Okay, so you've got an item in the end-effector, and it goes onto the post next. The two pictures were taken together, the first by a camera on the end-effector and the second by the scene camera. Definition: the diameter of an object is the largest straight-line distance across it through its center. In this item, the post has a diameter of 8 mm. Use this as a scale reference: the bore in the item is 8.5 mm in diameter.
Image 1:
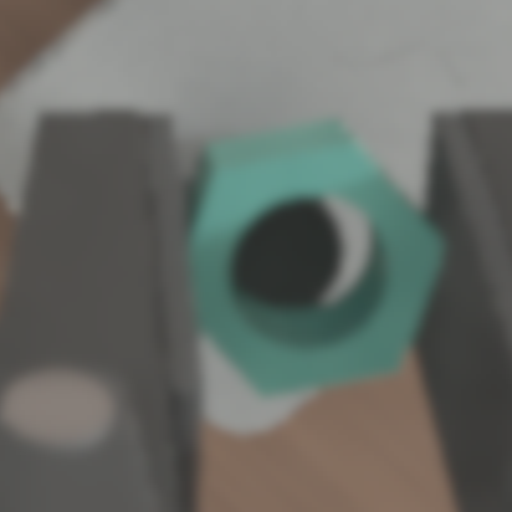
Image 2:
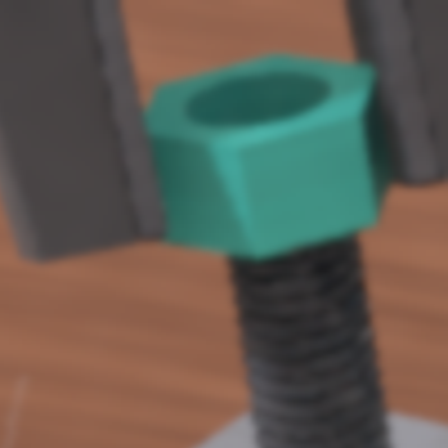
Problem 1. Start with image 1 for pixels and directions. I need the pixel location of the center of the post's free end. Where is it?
(277, 252)
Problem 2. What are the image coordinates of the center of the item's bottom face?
(292, 237)
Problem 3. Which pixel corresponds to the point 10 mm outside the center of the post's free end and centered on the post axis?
(300, 291)
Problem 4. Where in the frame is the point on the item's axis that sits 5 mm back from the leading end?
(303, 263)
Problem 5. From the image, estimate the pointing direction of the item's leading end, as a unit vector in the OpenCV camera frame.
[0.02, -0.17, 0.99]
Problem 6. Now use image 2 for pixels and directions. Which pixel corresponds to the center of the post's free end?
(287, 213)
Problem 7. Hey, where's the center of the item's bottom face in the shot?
(276, 211)
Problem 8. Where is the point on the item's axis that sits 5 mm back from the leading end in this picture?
(262, 129)
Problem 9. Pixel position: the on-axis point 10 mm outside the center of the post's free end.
(262, 53)
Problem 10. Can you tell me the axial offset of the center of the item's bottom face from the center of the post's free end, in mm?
0.7 mm
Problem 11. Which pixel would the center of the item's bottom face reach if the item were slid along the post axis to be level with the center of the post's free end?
(278, 222)
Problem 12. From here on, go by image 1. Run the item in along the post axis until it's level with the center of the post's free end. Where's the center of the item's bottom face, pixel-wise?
(291, 235)
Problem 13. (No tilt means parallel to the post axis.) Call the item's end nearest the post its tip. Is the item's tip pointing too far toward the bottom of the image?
No
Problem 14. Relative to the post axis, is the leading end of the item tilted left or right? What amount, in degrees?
0°
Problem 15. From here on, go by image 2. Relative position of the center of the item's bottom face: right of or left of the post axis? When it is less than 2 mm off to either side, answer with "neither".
neither
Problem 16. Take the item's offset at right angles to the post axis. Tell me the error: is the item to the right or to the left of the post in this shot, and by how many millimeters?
To the left, 0.6 millimeters
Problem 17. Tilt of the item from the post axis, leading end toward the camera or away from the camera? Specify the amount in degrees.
toward, 5°
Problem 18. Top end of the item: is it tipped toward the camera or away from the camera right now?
away
